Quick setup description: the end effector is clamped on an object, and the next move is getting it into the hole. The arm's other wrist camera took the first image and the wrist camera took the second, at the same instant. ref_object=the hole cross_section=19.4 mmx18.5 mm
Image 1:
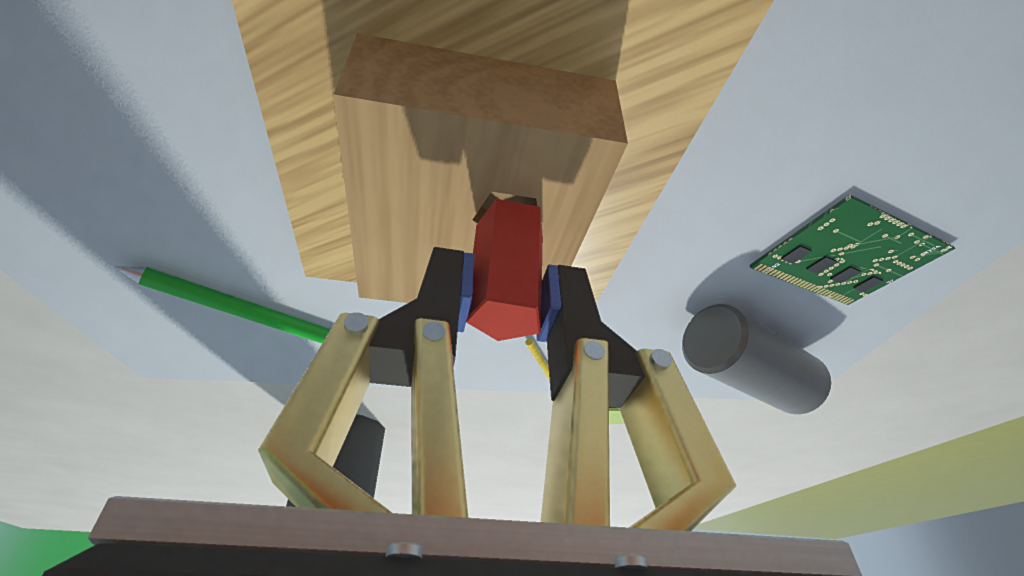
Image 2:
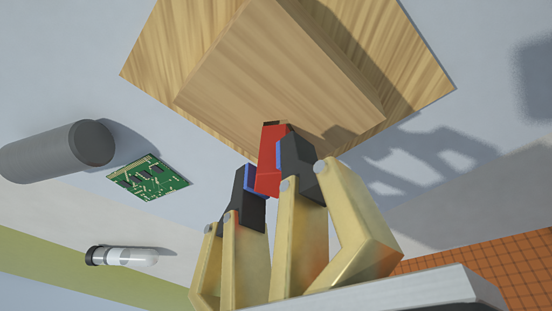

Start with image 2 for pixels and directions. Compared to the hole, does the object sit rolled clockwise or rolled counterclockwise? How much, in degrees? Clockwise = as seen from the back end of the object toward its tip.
Clockwise, 1°

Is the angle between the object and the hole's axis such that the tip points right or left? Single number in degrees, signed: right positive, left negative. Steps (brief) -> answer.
Tip at [276, 136]
30 mm back along its center line: [273, 181]
If it were straight, that would be at [272, 183]
The difference has a component of 1.7 px right
At about 2.3 px/mm, that's 1.7 / 2.3 = 0.7 mm
Its back end leans asin(0.7 / 30) = 1° that way, so its tip points left
Answer: -1

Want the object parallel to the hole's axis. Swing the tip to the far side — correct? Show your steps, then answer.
If it were straight, the object would be seen about 42° from end-on
It's seen about 40° from end-on
Its back end leans 42 - 40 = 2° to the near side, so its tip points to the far side
Answer: No

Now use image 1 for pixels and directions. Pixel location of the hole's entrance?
[508, 216]

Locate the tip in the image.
[512, 222]

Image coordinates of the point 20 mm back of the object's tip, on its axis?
[508, 280]

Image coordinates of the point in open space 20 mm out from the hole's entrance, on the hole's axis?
[506, 274]

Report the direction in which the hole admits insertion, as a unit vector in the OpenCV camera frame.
[0.02, -0.82, 0.57]

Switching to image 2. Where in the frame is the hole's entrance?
[278, 133]

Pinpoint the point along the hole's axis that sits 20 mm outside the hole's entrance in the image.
[275, 161]

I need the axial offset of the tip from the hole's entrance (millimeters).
1.9 mm

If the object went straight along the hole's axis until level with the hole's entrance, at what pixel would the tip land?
[276, 134]

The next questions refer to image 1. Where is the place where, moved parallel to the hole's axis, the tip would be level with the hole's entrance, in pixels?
[512, 217]

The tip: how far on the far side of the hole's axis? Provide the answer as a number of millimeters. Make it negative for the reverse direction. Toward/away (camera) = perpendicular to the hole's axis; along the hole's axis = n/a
0.2
